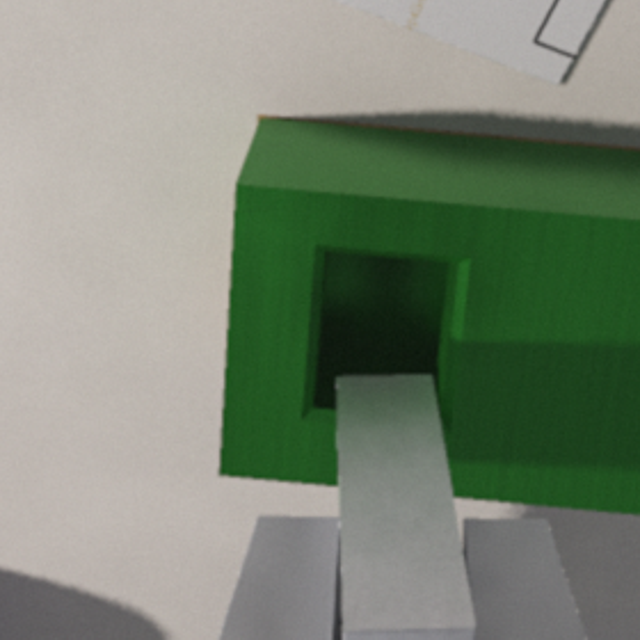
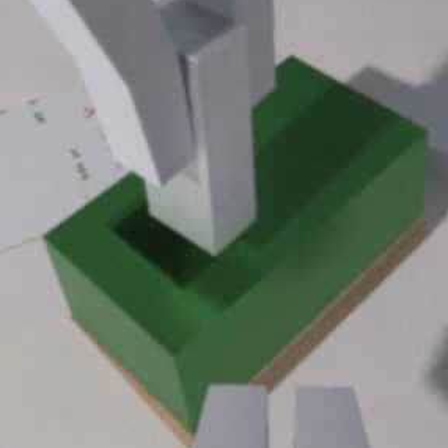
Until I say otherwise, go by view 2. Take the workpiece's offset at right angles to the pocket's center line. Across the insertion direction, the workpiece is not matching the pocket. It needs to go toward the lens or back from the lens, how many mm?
Back from the lens, 7 mm.
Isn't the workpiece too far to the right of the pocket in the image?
Yes
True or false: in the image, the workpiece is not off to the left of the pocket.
True
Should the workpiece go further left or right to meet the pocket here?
left
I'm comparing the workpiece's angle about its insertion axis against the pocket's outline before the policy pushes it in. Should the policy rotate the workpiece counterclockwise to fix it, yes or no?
No.
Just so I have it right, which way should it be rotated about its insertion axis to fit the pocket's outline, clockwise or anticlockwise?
Clockwise
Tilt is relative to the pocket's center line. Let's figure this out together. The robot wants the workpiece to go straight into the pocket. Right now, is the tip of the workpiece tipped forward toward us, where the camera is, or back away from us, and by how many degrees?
Forward toward us, 2 degrees.
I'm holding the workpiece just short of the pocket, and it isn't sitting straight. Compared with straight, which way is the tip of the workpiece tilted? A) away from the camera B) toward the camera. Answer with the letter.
B
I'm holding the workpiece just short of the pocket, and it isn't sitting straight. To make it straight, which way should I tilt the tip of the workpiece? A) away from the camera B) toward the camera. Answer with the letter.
A
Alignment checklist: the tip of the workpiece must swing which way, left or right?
right
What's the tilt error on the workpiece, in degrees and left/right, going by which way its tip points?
3° left
